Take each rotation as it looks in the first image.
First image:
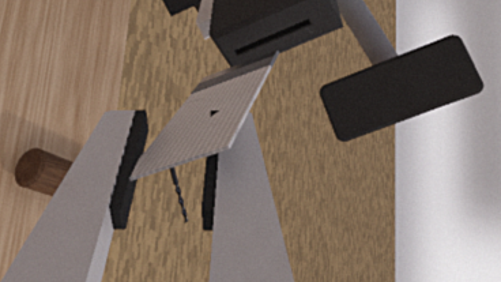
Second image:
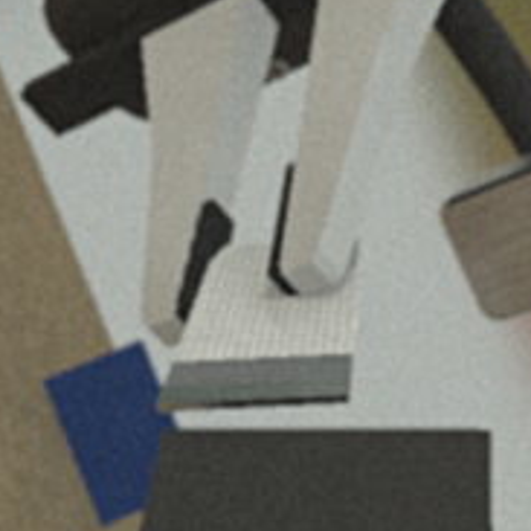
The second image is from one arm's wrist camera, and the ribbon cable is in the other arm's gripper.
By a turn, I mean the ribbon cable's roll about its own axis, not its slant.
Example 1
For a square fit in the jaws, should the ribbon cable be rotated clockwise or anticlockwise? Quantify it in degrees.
25° clockwise

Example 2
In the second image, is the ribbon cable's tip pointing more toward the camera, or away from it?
Toward

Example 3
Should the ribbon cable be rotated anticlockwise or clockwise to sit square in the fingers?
Clockwise
